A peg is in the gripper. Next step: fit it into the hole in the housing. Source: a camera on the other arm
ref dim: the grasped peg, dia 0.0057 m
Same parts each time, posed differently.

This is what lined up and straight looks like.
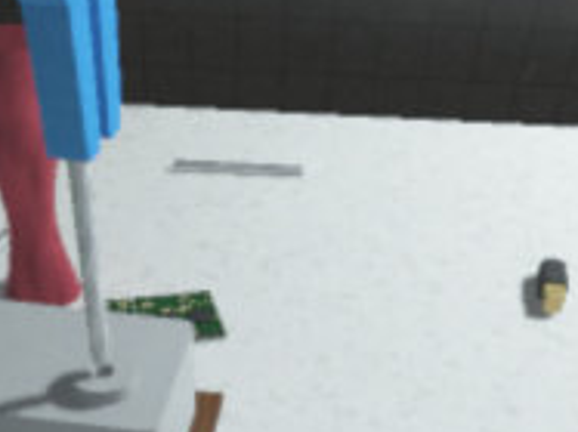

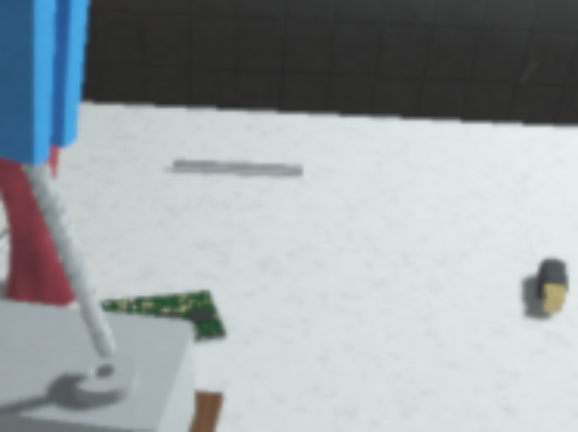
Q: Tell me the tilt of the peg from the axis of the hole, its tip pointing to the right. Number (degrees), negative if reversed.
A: 12

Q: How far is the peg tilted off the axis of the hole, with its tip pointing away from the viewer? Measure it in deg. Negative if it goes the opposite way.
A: 5

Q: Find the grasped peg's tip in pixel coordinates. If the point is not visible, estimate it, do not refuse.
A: (108, 356)

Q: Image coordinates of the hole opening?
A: (102, 370)

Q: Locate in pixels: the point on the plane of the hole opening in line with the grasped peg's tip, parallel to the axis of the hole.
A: (110, 370)

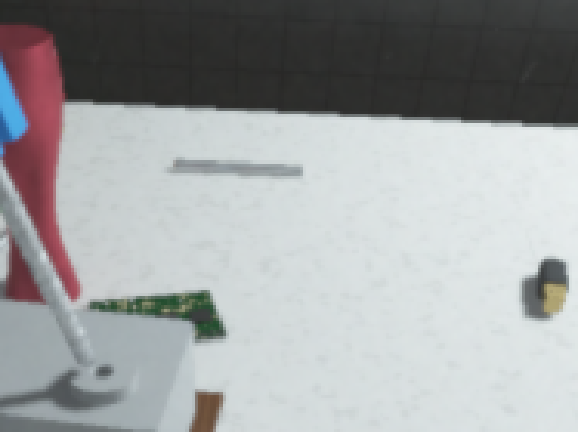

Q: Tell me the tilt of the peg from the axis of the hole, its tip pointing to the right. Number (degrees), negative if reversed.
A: 17

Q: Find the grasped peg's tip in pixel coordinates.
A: (89, 364)

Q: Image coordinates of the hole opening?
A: (102, 370)

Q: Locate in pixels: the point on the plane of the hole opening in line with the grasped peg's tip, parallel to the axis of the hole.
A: (90, 370)

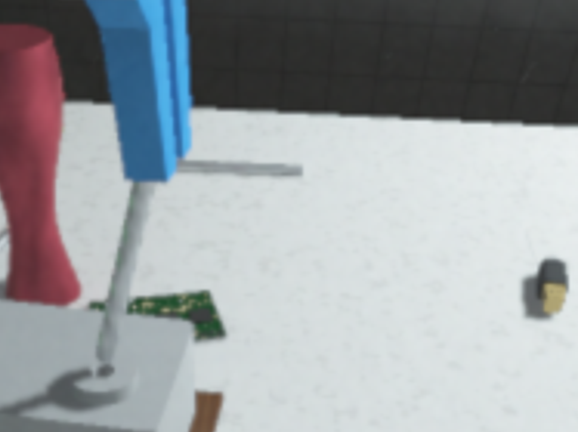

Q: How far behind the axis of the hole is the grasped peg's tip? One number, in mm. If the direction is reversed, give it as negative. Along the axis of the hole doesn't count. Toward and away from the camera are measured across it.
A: 1.3

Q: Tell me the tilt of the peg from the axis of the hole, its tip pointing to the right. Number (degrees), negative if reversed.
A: -15

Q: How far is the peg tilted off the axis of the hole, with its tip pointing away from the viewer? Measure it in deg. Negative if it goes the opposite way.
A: 8

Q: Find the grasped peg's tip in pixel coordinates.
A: (103, 360)

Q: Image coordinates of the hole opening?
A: (102, 370)

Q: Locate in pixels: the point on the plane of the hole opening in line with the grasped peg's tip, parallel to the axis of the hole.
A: (104, 368)

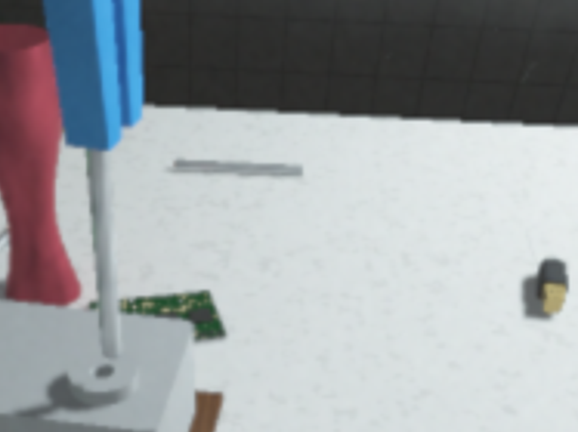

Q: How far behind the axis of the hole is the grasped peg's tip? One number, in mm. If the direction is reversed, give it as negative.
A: -4.3

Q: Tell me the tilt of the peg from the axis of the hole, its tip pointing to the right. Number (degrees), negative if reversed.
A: -1

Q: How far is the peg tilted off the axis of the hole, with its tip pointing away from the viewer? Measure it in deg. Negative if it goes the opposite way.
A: 2

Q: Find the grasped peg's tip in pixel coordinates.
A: (112, 357)

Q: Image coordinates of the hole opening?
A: (102, 370)

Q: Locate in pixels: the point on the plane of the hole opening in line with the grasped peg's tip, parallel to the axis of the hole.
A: (114, 378)

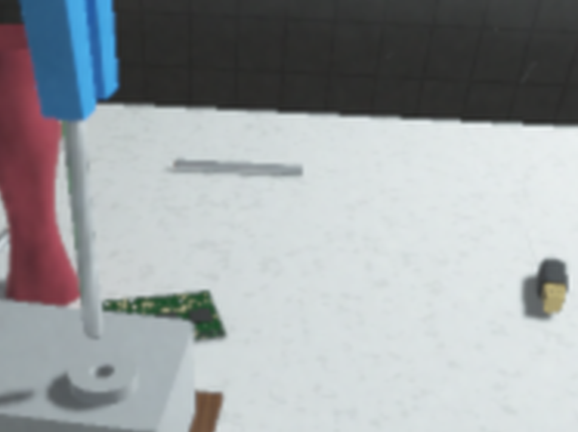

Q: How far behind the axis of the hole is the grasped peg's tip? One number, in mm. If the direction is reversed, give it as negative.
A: 3.4

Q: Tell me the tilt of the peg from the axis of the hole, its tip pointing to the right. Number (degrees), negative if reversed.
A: -1

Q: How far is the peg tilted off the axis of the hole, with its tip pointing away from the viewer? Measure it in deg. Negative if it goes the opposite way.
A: -2

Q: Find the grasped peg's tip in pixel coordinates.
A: (94, 338)

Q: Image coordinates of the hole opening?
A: (102, 370)

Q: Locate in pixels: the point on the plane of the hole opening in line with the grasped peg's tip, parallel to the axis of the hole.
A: (97, 364)

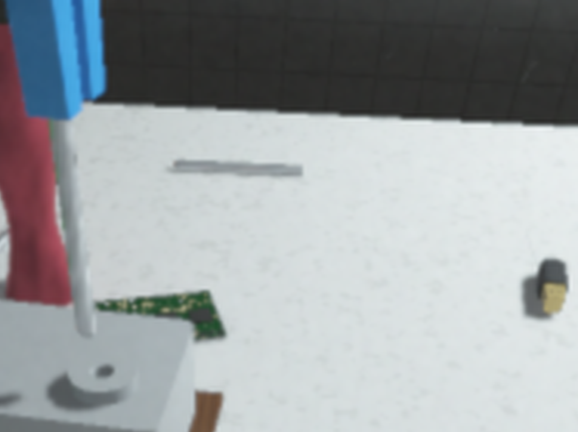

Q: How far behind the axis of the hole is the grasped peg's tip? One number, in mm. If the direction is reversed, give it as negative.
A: 2.8

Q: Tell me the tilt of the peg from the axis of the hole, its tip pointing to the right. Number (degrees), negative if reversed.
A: 0

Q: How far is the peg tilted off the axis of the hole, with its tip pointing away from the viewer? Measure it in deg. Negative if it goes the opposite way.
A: 0

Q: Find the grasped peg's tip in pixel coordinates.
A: (87, 336)

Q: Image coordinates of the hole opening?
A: (102, 370)

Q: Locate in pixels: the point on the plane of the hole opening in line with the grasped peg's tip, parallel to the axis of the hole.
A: (91, 366)

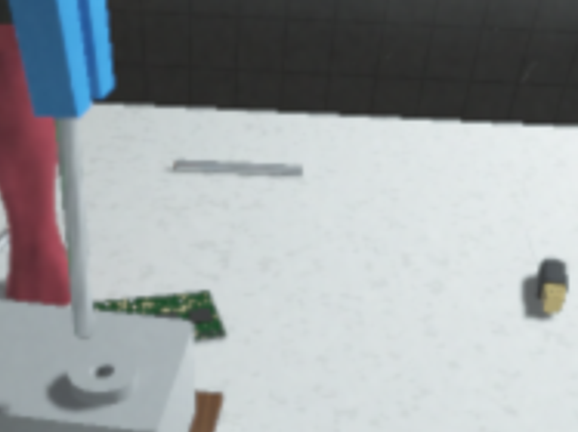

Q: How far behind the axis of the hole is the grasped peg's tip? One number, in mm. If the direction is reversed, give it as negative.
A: -1.2

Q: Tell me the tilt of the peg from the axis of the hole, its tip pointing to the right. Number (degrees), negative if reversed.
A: -2

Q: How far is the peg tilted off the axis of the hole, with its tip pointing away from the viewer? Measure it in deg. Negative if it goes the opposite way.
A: 2

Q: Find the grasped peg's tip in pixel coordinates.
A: (84, 338)

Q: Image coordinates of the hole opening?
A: (102, 370)

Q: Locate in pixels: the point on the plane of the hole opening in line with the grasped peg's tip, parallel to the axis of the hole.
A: (89, 374)
